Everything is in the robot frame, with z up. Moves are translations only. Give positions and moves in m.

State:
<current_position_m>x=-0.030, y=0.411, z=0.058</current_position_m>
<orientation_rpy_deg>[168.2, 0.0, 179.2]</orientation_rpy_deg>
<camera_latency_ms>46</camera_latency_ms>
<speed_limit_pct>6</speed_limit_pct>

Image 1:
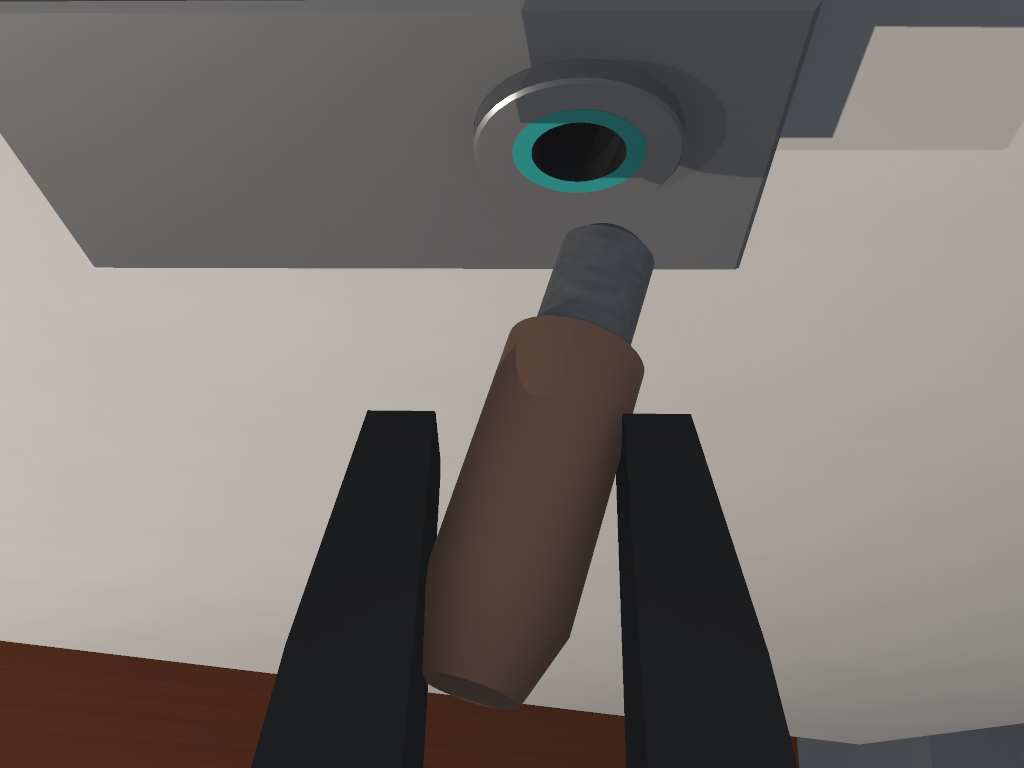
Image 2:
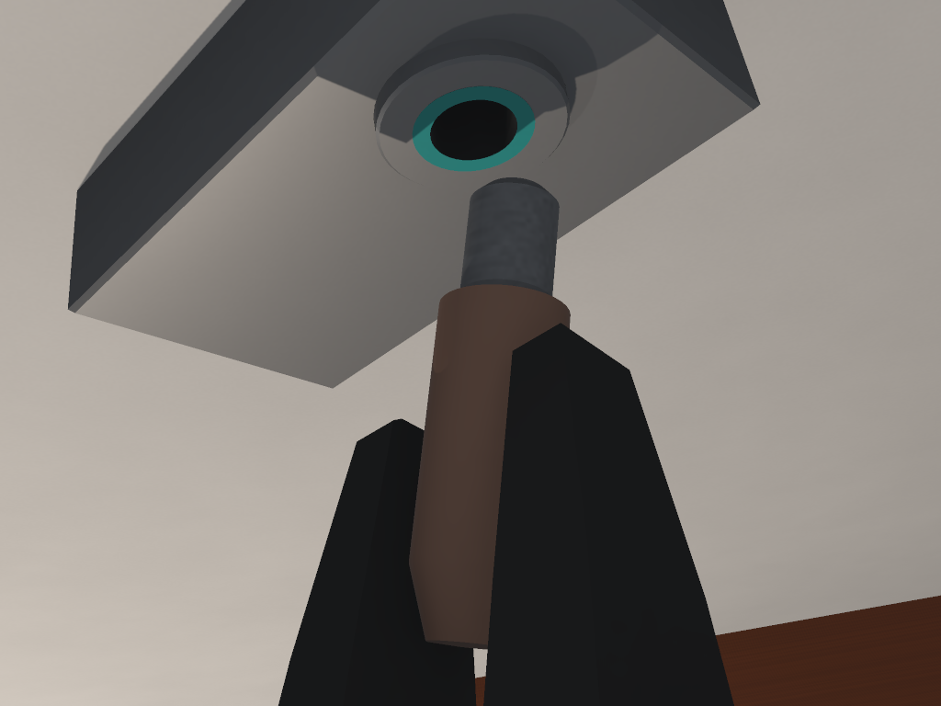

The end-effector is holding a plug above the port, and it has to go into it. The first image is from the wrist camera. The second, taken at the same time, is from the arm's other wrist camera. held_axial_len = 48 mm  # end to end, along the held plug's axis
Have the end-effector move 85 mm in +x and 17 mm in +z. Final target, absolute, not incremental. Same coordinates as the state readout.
x=0.055, y=0.411, z=0.075
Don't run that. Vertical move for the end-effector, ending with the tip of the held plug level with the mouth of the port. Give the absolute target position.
x=-0.030, y=0.411, z=0.047
